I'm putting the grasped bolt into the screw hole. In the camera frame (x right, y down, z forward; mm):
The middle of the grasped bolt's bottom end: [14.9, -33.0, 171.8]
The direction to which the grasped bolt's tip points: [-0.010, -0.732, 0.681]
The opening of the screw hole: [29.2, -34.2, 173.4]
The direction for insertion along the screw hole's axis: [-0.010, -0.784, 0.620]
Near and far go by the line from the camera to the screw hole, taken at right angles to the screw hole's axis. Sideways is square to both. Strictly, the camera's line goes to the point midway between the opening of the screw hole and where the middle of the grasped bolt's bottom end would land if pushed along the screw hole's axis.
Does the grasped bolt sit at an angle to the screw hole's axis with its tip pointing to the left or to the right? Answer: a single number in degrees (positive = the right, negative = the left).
-1
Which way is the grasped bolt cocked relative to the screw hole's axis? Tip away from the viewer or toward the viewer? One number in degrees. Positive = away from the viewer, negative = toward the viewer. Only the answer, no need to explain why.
5
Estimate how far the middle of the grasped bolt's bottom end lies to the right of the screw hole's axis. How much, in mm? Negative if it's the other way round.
-14.0
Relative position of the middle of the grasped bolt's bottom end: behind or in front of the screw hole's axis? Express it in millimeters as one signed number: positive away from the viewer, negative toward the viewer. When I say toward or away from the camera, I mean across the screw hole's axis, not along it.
-3.4
